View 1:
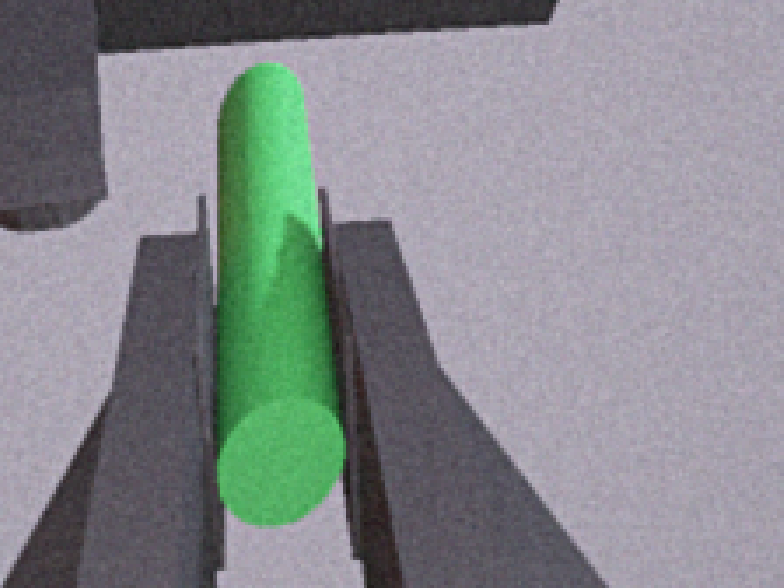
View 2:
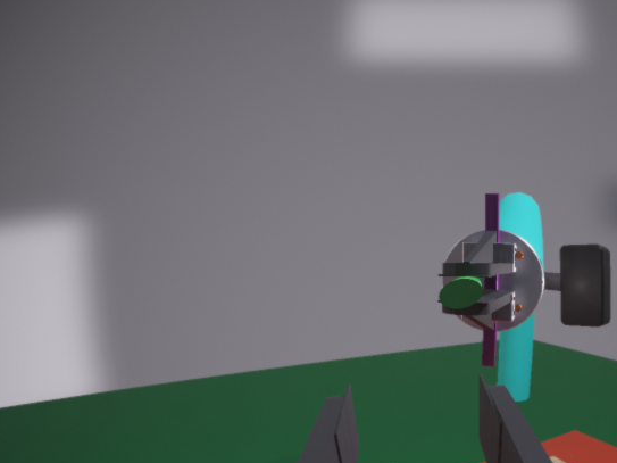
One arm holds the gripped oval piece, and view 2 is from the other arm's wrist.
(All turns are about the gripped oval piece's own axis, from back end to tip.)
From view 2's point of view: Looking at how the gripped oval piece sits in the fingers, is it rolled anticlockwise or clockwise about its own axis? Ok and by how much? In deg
anticlockwise, 15 deg
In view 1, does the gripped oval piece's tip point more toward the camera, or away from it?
away
